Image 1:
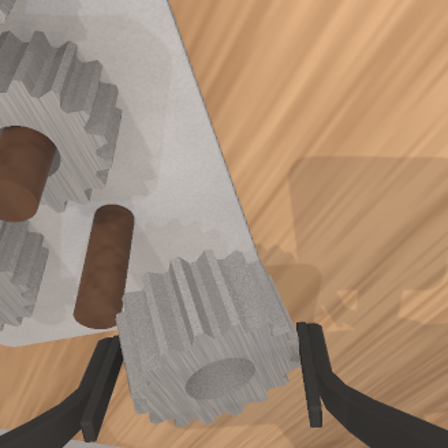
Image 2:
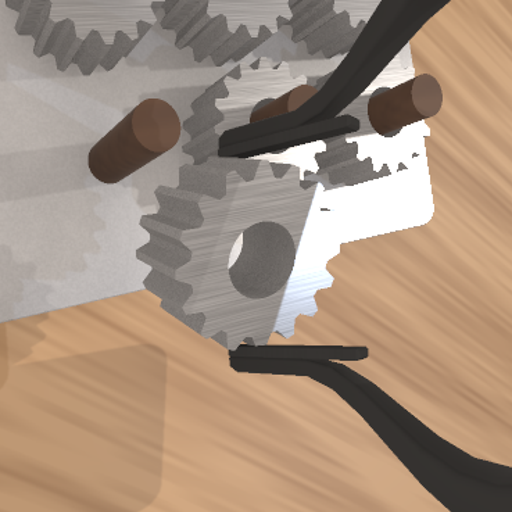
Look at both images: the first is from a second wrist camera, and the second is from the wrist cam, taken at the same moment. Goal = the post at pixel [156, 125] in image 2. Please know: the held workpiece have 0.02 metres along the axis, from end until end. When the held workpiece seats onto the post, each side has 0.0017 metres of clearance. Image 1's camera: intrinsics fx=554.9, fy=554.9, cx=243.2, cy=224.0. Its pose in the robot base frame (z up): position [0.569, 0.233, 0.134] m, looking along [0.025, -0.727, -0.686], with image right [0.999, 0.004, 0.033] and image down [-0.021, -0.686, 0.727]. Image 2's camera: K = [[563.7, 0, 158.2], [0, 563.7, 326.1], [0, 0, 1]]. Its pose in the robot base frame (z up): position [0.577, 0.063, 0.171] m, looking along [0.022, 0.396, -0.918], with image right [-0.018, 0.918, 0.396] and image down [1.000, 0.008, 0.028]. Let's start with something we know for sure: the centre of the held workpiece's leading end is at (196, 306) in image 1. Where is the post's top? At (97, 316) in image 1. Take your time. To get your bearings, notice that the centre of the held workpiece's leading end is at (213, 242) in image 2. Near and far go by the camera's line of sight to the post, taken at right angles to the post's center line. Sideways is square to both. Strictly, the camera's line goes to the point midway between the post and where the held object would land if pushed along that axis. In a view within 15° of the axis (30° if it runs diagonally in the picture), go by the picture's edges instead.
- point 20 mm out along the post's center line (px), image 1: (84, 389)
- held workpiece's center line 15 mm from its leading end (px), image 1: (214, 359)
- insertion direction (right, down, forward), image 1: [-0.03, -0.73, 0.69]
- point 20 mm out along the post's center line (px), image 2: (197, 94)
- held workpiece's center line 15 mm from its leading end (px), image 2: (249, 255)
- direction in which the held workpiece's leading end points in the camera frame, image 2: [-0.40, -0.30, 0.87]
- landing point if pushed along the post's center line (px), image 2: (201, 245)
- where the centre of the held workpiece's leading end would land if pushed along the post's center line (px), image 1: (197, 285)
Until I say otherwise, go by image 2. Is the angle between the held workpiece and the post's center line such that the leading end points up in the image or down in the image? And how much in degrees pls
up, 15°
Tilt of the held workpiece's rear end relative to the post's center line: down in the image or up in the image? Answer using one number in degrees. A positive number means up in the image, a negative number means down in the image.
-15
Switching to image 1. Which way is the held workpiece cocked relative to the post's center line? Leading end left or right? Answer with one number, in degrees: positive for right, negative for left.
-16
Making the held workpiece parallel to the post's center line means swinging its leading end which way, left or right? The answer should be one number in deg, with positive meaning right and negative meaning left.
16
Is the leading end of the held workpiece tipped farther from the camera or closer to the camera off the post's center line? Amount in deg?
farther, 4°
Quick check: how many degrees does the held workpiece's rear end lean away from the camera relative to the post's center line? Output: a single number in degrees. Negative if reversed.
-4
